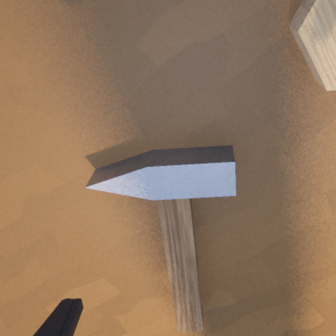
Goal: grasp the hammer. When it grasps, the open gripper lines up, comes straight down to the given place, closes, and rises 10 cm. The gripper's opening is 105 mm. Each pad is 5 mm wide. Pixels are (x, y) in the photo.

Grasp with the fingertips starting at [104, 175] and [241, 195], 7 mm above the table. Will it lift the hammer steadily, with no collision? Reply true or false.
false
